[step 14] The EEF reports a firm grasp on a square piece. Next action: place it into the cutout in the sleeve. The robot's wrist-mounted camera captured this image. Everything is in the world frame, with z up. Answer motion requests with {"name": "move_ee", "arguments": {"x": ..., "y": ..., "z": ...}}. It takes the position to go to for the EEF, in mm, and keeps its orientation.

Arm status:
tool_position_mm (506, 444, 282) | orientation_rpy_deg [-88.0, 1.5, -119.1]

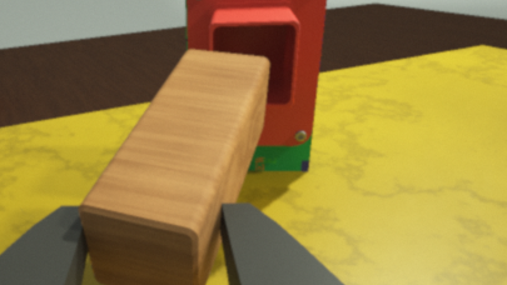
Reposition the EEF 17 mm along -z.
{"name": "move_ee", "arguments": {"x": 506, "y": 444, "z": 265}}
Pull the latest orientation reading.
[-88.0, 1.5, -119.1]
